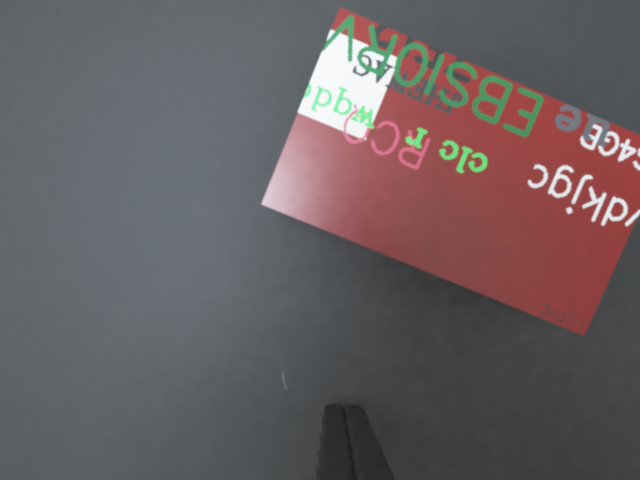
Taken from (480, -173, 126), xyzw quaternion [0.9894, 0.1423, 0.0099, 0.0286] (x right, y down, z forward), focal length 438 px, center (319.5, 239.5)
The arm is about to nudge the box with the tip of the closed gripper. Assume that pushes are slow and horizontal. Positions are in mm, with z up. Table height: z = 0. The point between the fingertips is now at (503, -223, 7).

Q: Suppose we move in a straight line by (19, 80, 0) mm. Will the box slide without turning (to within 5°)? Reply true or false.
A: false
